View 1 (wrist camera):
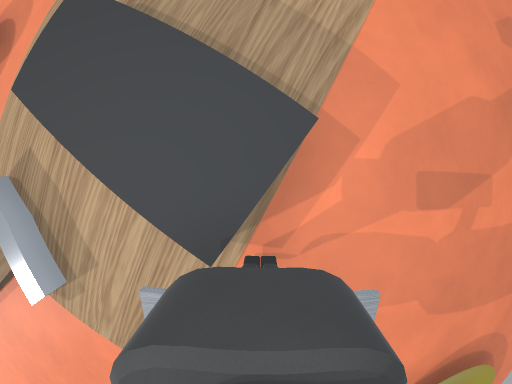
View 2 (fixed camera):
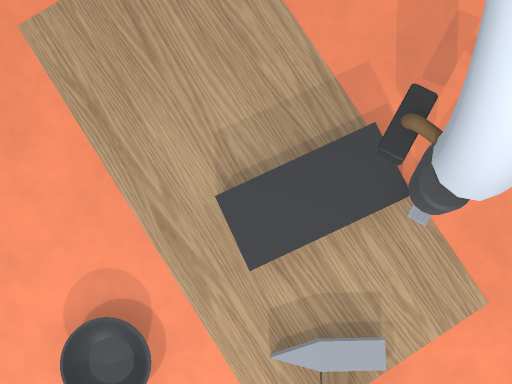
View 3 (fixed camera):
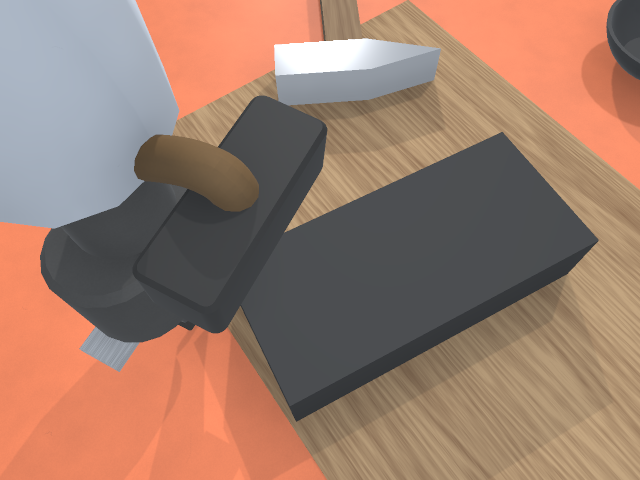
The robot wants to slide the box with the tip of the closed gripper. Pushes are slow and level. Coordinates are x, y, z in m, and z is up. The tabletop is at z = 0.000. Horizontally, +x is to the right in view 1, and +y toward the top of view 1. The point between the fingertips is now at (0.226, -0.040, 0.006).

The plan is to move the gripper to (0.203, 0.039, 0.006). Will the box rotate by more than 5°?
Yes.
